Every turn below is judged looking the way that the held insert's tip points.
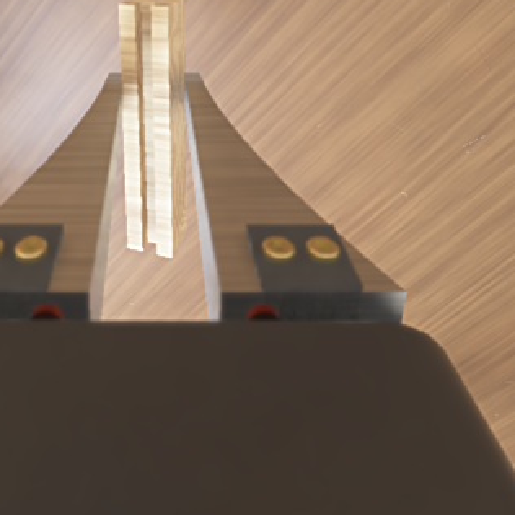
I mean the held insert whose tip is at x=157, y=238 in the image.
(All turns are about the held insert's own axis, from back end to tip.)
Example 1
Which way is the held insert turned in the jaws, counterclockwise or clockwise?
clockwise
